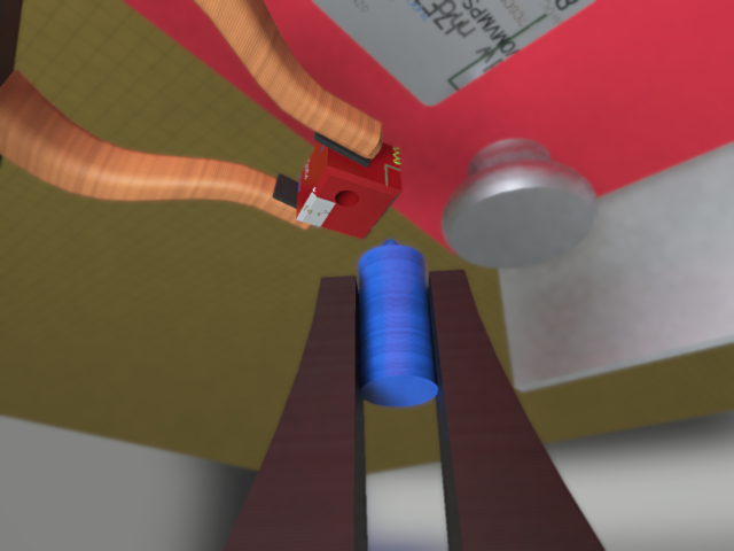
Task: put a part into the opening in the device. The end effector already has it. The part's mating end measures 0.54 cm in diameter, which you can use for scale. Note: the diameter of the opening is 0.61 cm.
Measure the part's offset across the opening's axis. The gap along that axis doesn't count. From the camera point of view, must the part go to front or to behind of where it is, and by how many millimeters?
To behind, 7.6 mm

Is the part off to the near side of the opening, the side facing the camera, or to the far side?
near

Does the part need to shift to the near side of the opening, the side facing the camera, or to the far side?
far

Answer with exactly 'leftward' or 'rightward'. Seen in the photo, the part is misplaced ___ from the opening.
rightward
